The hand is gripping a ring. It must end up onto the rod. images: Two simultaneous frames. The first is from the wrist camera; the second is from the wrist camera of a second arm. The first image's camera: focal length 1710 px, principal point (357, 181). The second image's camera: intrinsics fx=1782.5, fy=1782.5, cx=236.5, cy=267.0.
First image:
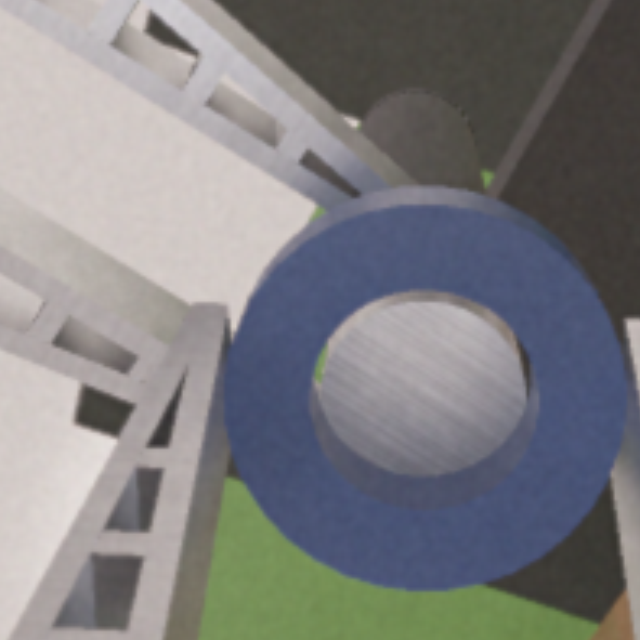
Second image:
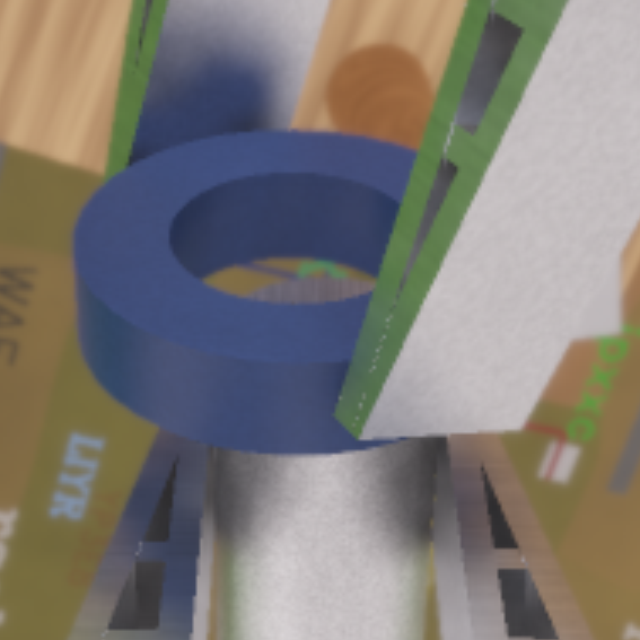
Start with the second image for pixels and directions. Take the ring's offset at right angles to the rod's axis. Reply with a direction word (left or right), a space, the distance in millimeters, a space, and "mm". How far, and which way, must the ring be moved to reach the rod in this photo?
right 3.3 mm

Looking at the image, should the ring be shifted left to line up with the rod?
No

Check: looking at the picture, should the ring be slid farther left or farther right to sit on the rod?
Farther right

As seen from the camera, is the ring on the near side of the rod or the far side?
near

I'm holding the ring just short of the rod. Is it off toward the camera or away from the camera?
It's off toward the camera.

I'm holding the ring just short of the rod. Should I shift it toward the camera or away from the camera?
I should shift it away from the camera.
